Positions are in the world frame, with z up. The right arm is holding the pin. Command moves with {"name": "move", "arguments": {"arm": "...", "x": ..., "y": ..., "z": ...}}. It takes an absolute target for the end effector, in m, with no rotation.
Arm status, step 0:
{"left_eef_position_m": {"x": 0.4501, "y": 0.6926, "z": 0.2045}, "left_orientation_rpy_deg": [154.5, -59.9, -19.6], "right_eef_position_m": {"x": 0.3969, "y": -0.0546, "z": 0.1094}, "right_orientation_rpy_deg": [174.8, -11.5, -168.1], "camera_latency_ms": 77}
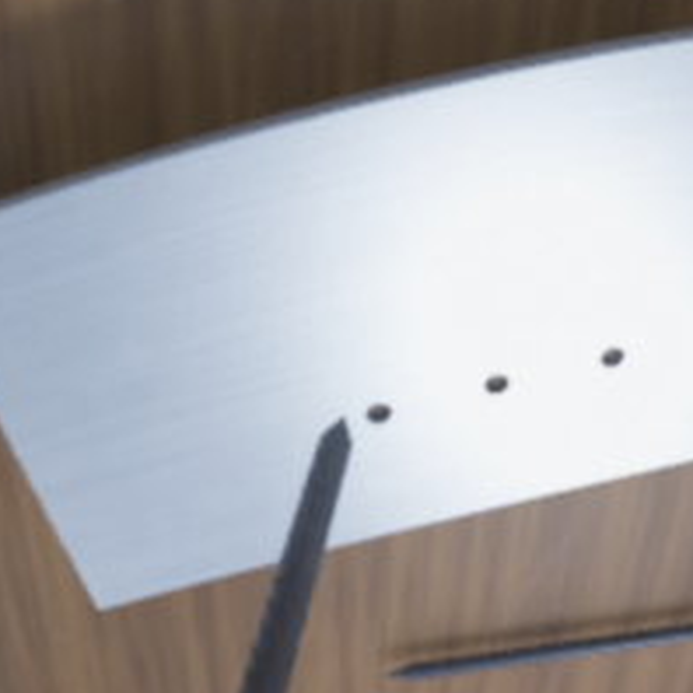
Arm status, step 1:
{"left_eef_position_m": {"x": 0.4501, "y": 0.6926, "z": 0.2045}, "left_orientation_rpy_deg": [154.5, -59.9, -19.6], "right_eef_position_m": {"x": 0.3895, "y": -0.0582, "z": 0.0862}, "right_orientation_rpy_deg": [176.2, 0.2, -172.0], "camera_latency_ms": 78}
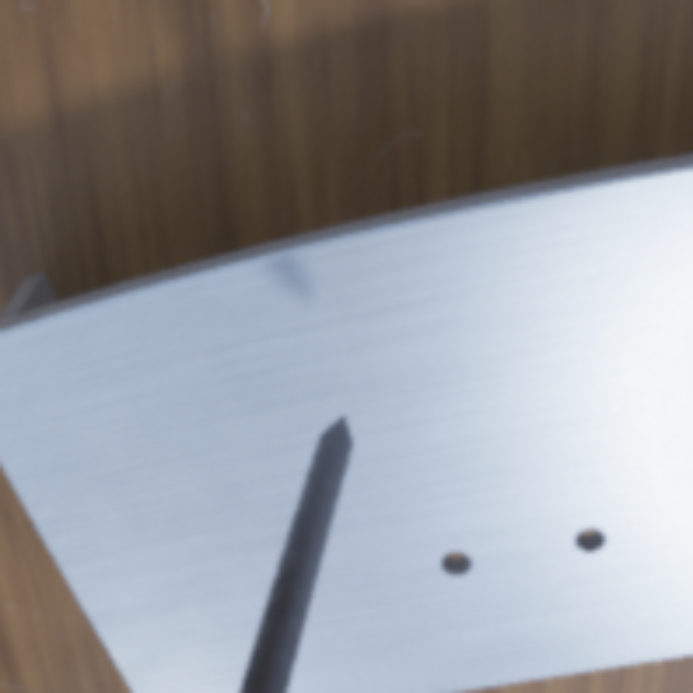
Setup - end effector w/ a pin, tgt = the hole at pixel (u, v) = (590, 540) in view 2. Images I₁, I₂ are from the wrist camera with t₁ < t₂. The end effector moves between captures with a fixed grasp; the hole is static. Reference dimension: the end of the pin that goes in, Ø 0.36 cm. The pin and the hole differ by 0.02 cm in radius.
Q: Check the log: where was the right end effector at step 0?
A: {"x": 0.3969, "y": -0.0546, "z": 0.1094}
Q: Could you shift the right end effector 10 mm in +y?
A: {"name": "move", "arguments": {"arm": "right", "x": 0.3895, "y": -0.0482, "z": 0.0862}}
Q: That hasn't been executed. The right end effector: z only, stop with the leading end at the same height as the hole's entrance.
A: {"name": "move", "arguments": {"arm": "right", "x": 0.3895, "y": -0.0582, "z": 0.0744}}
